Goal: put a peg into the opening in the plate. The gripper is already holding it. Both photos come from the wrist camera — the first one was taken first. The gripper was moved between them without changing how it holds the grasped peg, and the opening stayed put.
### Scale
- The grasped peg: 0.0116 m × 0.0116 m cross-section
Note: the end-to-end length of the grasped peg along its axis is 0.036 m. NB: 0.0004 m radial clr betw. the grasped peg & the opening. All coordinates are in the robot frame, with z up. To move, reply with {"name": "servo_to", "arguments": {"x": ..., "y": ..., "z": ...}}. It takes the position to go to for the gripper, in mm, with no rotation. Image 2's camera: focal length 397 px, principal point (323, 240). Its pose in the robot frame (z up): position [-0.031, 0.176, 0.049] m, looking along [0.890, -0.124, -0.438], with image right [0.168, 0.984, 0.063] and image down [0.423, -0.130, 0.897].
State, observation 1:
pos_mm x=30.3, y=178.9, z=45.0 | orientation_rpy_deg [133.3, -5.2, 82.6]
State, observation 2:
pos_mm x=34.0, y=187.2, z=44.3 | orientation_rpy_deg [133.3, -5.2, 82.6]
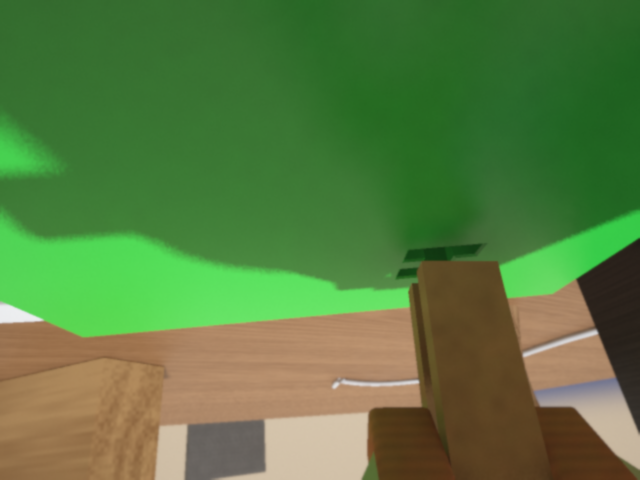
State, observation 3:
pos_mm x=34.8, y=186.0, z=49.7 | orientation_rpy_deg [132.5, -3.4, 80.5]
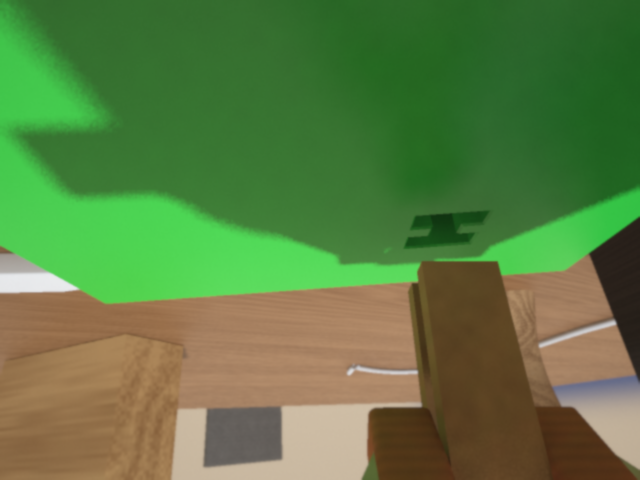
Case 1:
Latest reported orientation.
[132.5, -3.4, 80.5]
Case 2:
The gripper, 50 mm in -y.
{"name": "servo_to", "arguments": {"x": 34.8, "y": 136.0, "z": 49.7}}
